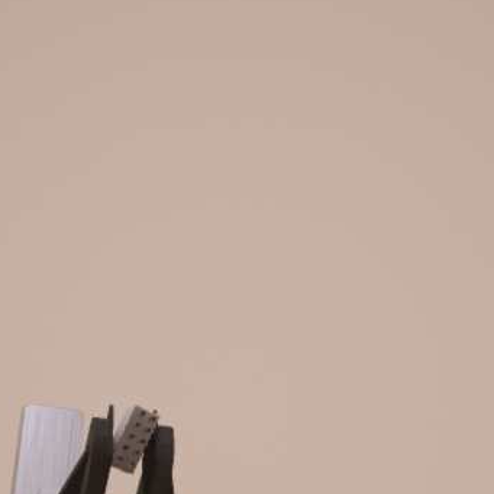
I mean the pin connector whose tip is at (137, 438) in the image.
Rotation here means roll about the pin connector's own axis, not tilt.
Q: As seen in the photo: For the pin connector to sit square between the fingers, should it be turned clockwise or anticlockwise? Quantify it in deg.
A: 19° anticlockwise

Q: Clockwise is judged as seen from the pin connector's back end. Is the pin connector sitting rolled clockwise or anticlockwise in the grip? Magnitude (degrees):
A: 19° anticlockwise

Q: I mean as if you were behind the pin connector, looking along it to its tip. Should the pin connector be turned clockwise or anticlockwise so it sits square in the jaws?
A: clockwise
